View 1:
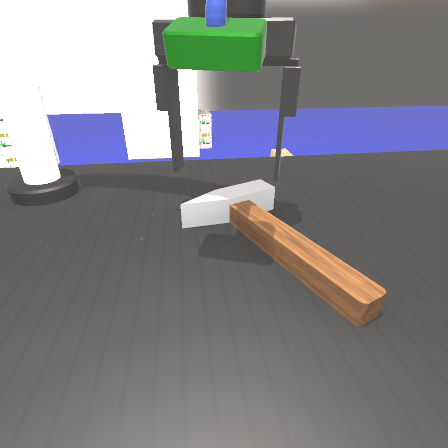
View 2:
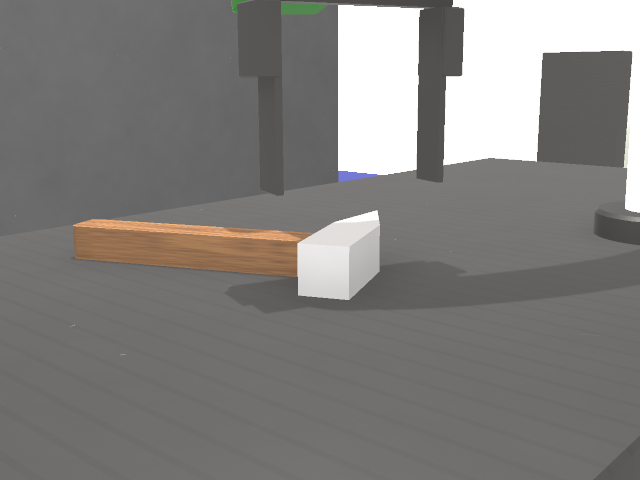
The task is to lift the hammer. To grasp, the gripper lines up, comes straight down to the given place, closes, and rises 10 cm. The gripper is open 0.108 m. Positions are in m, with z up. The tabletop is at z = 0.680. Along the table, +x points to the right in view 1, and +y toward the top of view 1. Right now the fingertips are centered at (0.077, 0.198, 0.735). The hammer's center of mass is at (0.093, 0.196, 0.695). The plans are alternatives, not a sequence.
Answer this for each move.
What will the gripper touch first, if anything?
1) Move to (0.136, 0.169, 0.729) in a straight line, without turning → Nothing
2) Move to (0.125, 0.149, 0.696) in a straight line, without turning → The hammer
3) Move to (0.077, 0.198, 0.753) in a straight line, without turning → Nothing
